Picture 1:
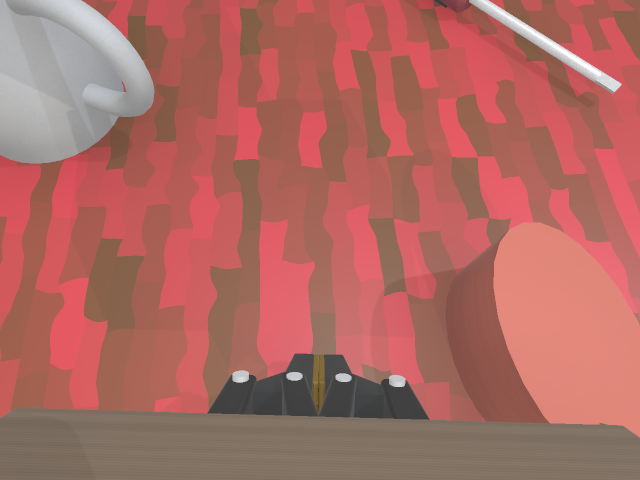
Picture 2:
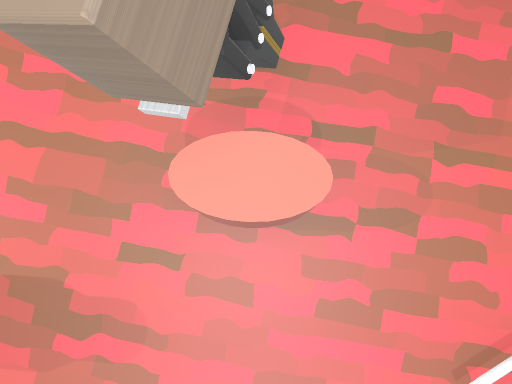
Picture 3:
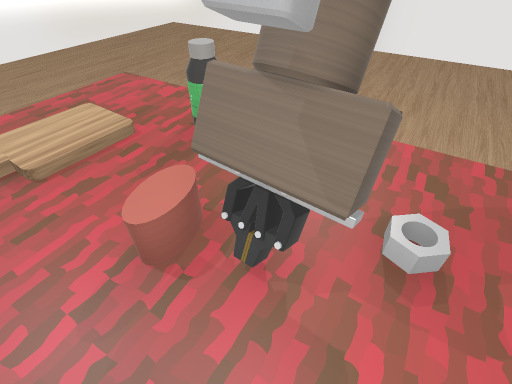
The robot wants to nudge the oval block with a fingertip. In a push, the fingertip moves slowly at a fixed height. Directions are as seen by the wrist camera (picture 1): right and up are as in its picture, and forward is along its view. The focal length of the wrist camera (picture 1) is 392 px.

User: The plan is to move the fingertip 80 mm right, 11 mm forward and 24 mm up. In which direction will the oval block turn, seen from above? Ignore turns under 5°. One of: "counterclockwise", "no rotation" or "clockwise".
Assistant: clockwise

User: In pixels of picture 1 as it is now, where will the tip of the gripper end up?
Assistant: [532, 307]

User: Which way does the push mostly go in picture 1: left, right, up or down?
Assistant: right

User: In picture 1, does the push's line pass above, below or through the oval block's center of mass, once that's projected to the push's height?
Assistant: Above it

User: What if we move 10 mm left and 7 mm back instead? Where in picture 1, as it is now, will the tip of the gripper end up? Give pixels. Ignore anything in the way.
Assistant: [289, 390]
